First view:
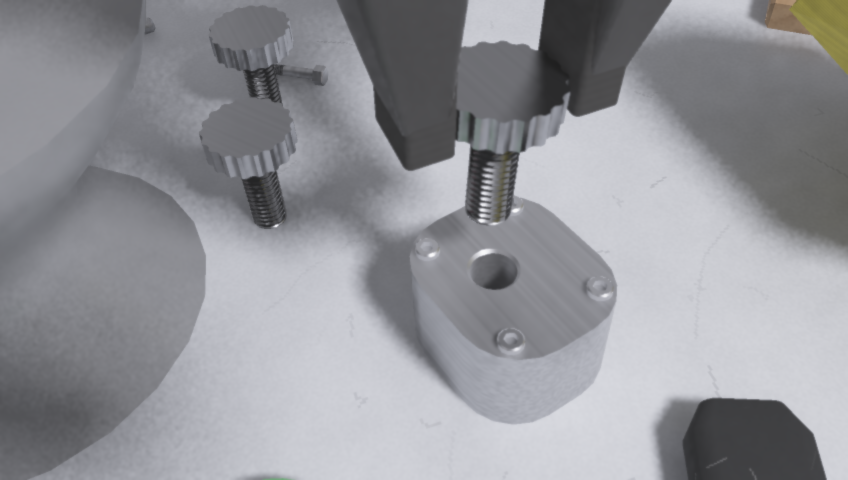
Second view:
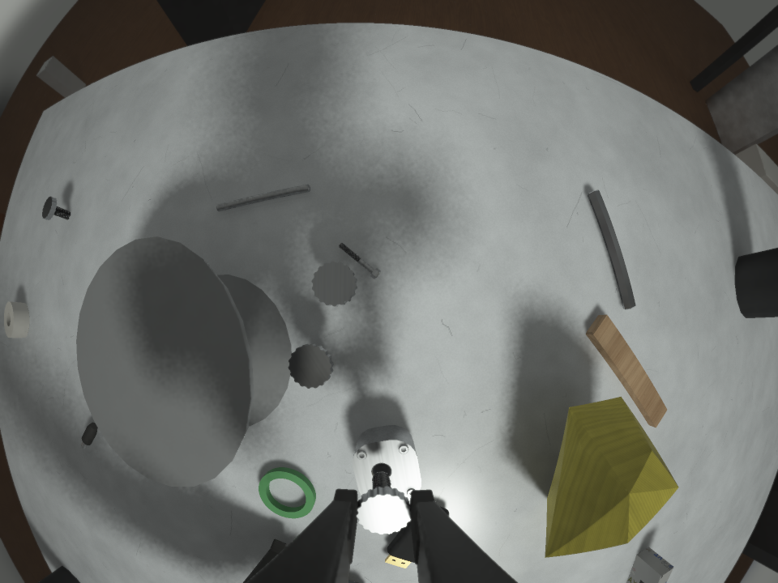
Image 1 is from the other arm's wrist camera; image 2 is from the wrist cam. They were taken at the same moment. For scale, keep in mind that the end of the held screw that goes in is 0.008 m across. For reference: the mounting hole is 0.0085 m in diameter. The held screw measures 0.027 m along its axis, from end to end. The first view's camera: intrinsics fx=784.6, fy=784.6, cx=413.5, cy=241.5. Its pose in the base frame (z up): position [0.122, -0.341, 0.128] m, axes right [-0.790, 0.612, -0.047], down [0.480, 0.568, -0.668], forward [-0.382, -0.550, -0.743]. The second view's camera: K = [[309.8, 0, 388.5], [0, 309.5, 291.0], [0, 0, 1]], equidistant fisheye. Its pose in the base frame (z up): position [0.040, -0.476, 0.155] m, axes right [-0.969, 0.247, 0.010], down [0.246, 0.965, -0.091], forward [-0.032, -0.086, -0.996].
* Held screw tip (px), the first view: [487, 209]
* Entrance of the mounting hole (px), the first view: [493, 269]
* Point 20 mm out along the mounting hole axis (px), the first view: [497, 188]
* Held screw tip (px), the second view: [381, 478]
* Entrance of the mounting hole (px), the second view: [381, 471]
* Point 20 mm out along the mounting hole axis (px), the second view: [381, 493]
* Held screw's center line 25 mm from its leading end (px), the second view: [384, 512]
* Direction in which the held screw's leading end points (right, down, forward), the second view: [-0.06, 0.06, 1.00]
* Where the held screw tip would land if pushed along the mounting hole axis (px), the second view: [381, 466]
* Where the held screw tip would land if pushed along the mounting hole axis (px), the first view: [486, 257]
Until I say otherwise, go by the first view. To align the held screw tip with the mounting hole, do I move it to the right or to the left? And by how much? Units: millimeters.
Right, 1 mm
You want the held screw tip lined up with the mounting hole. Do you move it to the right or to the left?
Right
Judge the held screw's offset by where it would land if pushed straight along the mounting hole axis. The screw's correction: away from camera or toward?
Toward the camera.
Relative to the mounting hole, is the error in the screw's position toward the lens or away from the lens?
Away from the lens
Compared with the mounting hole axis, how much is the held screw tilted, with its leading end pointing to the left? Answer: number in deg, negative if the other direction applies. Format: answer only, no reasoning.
+3
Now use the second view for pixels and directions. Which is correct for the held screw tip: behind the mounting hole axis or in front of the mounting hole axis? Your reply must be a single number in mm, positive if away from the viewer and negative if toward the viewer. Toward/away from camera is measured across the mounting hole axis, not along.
-3
